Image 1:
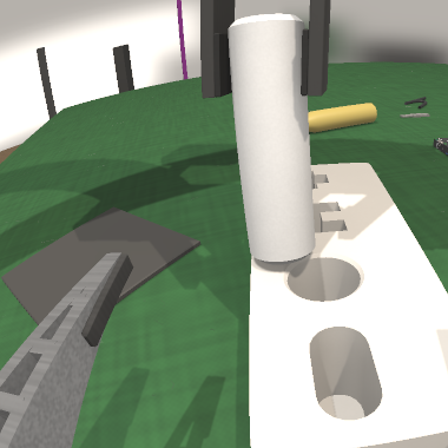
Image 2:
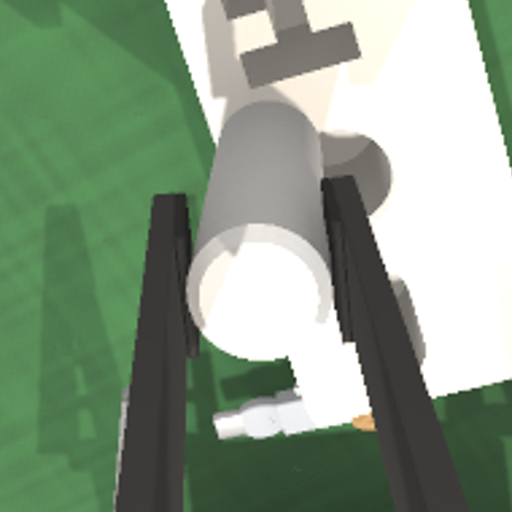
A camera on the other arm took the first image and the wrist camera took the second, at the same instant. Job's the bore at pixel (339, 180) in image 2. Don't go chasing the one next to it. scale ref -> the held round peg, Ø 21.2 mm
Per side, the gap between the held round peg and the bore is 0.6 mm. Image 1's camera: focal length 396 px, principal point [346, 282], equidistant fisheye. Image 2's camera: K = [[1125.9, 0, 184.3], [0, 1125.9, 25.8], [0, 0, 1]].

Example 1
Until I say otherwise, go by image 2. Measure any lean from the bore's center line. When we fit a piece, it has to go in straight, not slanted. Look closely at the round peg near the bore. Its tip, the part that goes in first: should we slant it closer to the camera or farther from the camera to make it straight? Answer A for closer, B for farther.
A
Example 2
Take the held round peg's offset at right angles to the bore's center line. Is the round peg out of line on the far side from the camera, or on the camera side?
On the camera side, 10 mm.
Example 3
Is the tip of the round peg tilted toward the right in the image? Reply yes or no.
yes
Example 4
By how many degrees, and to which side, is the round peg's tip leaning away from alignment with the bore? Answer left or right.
1.9 degrees, right
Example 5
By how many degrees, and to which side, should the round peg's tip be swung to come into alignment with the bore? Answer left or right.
1.9 degrees, left
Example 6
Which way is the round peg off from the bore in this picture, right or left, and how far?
Left, 13 mm
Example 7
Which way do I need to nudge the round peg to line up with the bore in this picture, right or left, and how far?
Right, 13 mm
